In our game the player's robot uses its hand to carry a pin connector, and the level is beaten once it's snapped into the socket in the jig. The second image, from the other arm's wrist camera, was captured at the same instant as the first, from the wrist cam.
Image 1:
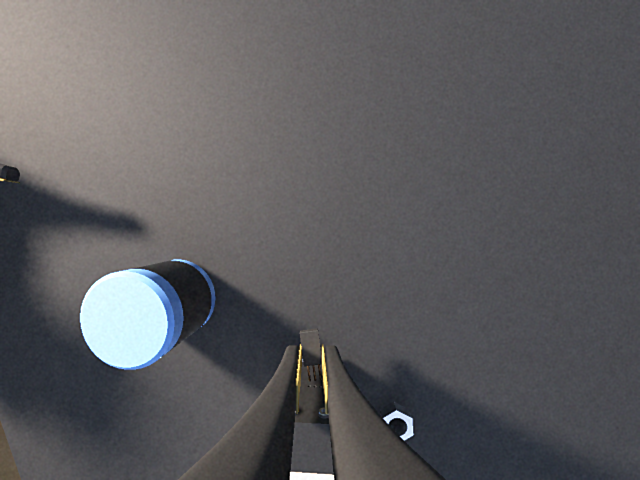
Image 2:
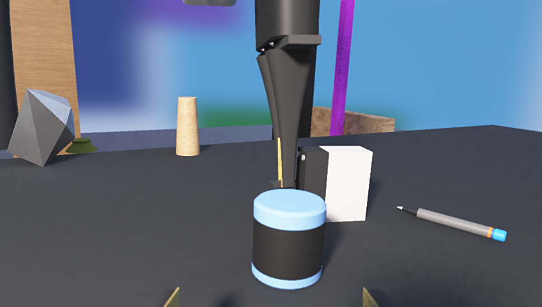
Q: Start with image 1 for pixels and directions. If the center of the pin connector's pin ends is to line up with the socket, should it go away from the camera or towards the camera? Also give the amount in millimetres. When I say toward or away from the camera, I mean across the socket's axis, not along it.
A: towards, 2.4 mm
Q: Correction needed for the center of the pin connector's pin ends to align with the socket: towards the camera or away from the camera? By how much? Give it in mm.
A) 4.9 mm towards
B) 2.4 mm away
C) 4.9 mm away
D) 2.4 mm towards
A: D
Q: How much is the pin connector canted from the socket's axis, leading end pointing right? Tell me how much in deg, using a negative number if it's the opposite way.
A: 7
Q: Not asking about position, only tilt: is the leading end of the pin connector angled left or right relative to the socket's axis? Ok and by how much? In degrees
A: right, 7 degrees
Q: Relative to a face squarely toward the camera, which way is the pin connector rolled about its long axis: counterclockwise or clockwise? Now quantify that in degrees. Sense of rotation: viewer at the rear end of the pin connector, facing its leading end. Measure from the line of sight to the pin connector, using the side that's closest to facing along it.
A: Hard to tell from this view: probably between 10 degrees clockwise and 22 degrees counterclockwise. I'd look again from closer, or from another side.
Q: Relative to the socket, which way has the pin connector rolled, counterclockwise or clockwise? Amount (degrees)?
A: Hard to tell from this view: probably between 15 degrees clockwise and 17 degrees counterclockwise. A closer look or another angle would help.
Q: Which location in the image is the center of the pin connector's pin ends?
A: (315, 380)
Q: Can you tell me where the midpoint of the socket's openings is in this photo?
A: (314, 386)
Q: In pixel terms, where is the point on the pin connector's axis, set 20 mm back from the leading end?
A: (309, 337)
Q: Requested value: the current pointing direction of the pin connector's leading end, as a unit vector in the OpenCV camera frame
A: [0.13, 0.99, -0.02]
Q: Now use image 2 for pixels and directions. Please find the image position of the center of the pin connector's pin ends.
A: (297, 180)
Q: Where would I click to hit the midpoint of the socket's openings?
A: (299, 178)
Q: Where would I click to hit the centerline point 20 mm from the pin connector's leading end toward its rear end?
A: (275, 183)
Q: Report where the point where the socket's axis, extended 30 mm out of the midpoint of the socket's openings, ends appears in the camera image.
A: (265, 179)
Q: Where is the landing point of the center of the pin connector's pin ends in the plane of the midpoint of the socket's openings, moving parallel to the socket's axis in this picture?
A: (299, 180)
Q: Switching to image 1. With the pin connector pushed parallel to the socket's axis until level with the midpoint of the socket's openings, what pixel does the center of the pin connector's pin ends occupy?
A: (315, 383)
